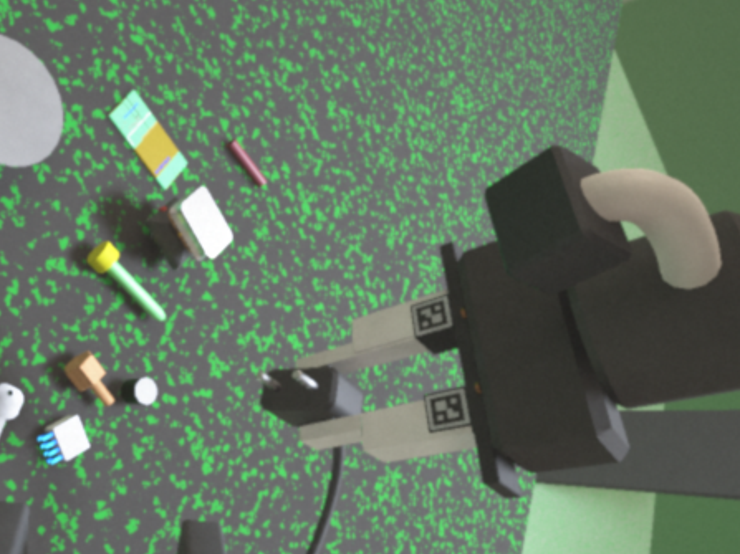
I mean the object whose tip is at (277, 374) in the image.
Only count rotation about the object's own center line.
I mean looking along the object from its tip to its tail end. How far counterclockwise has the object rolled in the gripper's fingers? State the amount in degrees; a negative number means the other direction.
-12
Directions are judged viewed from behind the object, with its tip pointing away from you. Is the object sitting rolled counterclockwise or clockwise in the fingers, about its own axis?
counterclockwise
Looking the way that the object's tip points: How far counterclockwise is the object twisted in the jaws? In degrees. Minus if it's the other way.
12
